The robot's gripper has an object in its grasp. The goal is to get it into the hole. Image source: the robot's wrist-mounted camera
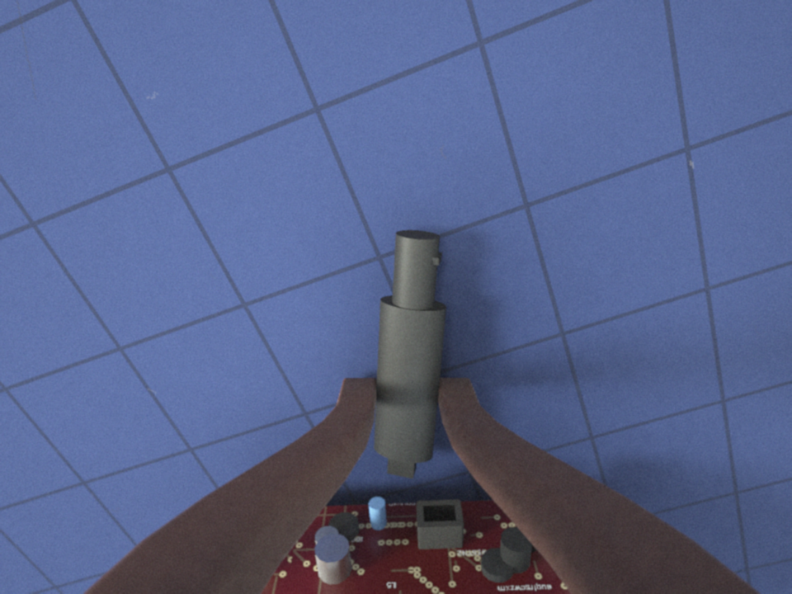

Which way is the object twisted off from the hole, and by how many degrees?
Clockwise, 14°
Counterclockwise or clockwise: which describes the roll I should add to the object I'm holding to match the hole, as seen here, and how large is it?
Counterclockwise, 14°.
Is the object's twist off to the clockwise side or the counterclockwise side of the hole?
clockwise
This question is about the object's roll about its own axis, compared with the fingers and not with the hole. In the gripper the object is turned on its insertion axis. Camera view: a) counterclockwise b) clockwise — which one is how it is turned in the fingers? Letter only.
b
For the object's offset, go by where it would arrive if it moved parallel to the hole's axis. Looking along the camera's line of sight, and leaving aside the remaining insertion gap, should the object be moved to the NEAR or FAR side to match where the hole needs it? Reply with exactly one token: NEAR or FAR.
NEAR
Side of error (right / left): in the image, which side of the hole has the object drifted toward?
Left
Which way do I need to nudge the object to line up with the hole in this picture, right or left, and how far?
Right, 8 mm
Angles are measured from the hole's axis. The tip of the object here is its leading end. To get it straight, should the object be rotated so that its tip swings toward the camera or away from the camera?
Away from the camera
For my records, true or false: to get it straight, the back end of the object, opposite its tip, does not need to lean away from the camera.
True
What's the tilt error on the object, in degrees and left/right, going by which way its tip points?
6° left
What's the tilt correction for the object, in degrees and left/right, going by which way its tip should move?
6° right
